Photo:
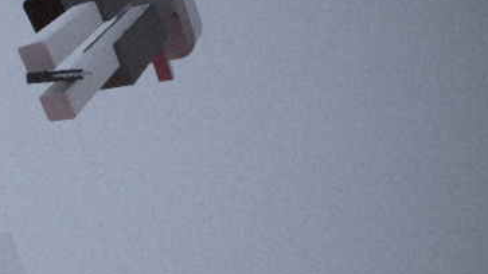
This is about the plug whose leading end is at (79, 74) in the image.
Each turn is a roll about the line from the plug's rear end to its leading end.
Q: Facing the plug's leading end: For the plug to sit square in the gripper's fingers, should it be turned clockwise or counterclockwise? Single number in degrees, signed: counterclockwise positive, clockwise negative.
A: +23.1
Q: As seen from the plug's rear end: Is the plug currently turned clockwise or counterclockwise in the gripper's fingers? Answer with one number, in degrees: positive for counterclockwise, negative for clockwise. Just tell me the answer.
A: +23.1
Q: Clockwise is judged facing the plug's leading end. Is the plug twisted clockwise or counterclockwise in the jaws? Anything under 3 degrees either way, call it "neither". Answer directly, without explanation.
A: clockwise
